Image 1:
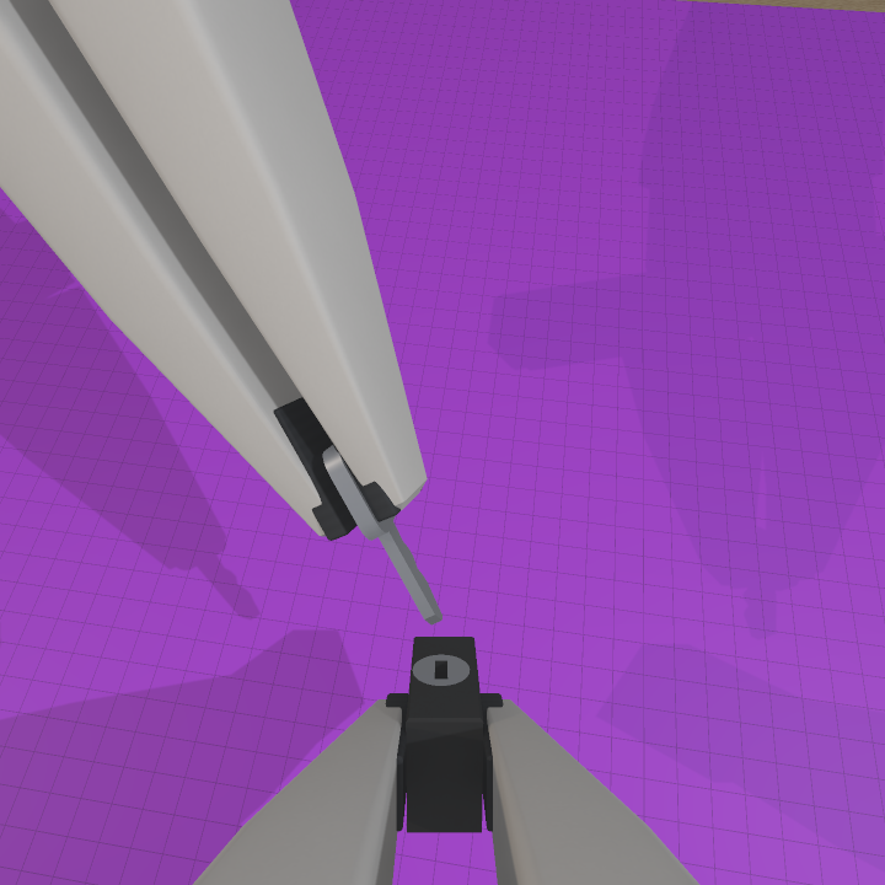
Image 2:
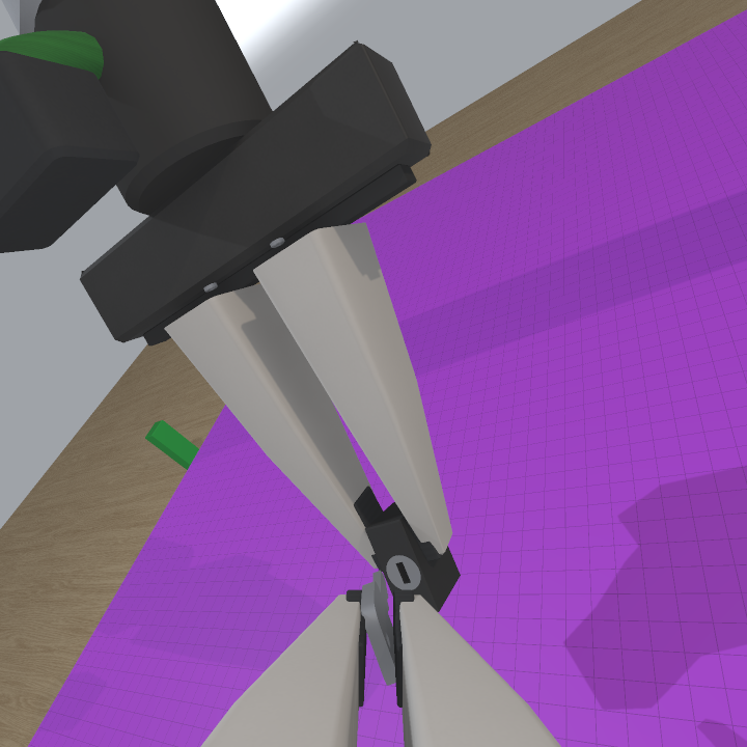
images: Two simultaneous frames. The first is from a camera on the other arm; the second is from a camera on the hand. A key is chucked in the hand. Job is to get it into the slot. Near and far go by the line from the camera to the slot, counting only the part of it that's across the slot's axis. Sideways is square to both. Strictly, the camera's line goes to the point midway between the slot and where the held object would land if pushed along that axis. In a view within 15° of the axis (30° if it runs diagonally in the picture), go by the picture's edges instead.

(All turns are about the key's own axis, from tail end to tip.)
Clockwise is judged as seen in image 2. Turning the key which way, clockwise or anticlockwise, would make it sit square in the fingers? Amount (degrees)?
20° clockwise
